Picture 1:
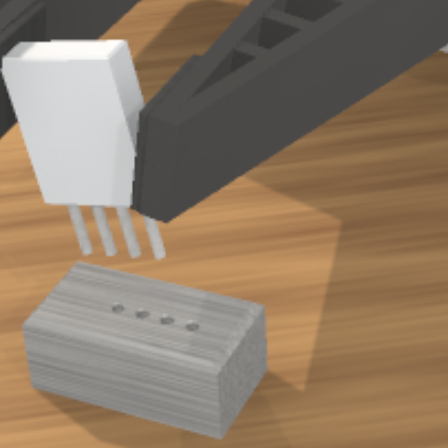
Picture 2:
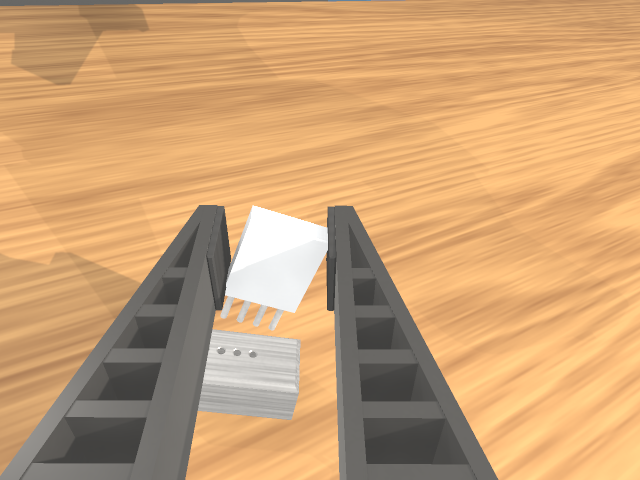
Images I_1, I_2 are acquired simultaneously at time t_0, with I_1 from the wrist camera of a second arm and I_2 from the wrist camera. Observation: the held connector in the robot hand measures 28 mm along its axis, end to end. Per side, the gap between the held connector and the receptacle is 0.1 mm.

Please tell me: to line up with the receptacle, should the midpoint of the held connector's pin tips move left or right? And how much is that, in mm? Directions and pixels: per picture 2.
3.1 mm left
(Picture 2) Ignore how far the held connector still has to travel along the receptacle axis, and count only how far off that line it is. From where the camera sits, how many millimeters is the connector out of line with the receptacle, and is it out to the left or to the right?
3.1 mm, to the right
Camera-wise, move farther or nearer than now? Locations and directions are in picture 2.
Nearer
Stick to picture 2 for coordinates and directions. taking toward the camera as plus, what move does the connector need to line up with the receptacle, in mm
+0.8 mm
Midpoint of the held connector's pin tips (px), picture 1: (123, 253)
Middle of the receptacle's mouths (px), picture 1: (154, 316)
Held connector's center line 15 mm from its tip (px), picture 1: (91, 148)
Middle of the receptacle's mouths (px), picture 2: (229, 351)
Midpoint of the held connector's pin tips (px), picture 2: (247, 322)
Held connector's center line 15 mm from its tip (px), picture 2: (269, 273)
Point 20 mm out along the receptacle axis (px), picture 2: (237, 288)
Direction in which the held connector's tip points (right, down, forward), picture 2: [-0.36, 0.71, 0.60]
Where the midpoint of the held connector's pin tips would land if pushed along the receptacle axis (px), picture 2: (243, 350)
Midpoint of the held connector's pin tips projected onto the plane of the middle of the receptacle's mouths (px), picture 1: (130, 314)
